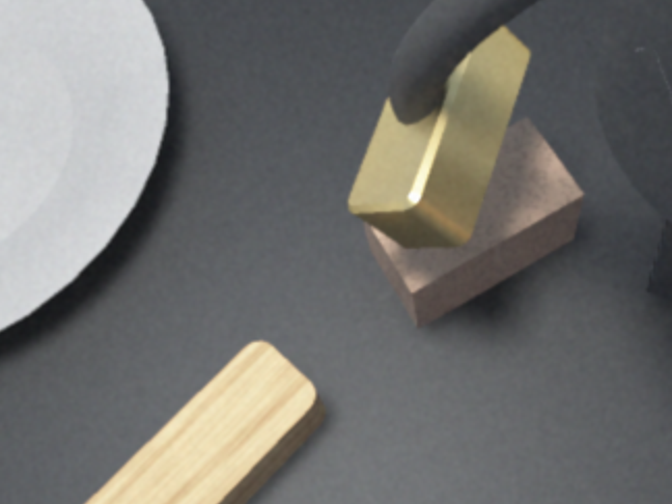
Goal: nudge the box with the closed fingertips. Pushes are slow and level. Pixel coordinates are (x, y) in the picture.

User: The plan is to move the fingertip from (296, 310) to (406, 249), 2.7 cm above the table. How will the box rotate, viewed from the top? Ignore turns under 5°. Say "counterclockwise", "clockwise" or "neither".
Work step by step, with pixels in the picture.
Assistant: In the picture, it goes mostly right.
The center of mass is at (472, 224). Projected to the push's height, it's at (472, 212).
The push's line passes through the center of mass.
Pushing right, through the center of mass, slides it with almost no turn.
Answer: neither
